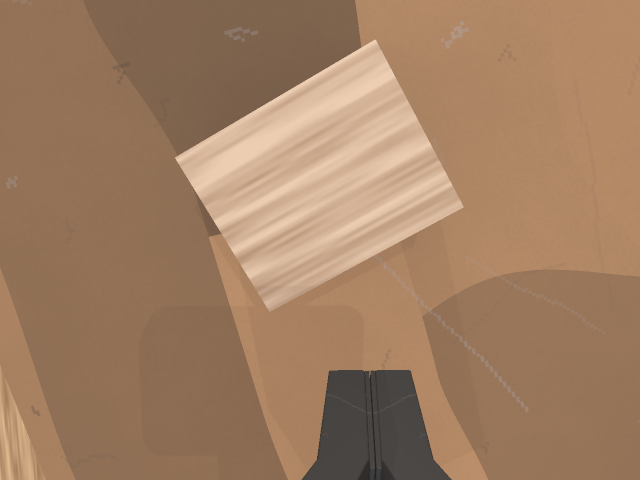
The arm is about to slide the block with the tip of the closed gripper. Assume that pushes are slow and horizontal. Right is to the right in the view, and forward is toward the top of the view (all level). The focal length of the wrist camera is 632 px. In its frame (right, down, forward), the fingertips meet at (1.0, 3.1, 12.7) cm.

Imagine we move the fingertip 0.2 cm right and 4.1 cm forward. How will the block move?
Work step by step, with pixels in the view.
The push goes from (368, 394) to (381, 193).
In the view, it goes mostly up.
The center of mass is at (321, 170).
The push's line passes right of the center of mass.
Pushing up, right of the center of mass, turns it counterclockwise.
Answer: It slides, and turns counterclockwise by about 15° (seen from above).

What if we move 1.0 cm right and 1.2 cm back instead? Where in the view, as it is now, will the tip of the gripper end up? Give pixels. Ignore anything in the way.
(414, 450)

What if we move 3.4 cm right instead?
(538, 395)
